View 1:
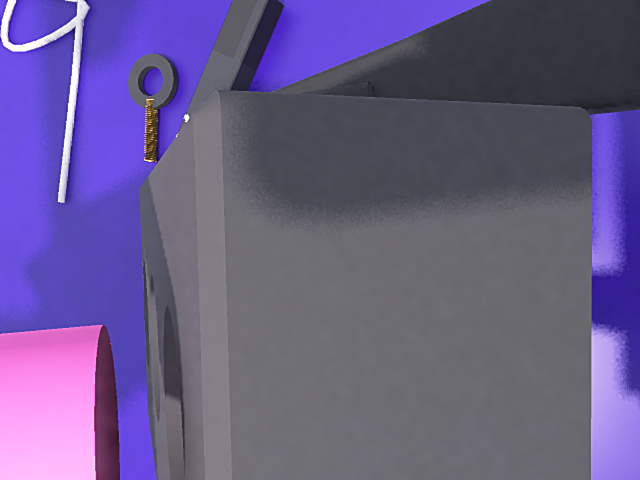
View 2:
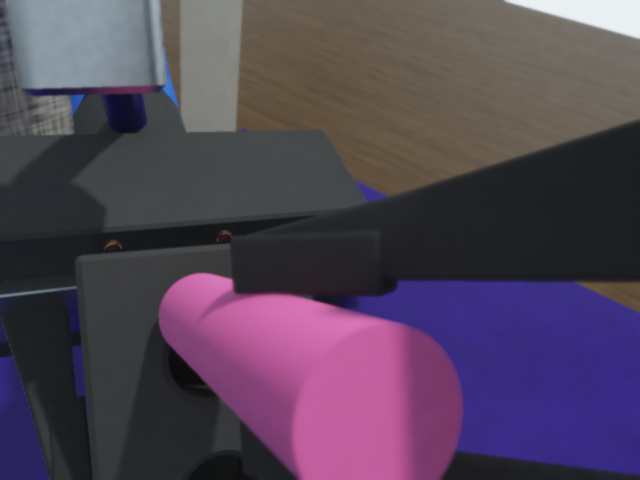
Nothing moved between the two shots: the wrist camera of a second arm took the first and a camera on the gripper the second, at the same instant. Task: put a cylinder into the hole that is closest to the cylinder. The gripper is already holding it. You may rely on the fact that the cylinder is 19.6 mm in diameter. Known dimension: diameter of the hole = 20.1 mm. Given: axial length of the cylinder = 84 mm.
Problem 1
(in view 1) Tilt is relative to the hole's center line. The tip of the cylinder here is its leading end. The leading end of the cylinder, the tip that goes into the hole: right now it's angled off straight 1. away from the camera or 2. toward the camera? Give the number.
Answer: 2
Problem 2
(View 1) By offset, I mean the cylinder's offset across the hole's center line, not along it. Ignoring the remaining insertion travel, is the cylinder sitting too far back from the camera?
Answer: No.
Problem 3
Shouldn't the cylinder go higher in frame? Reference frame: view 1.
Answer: Yes
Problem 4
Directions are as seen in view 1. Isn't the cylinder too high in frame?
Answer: No
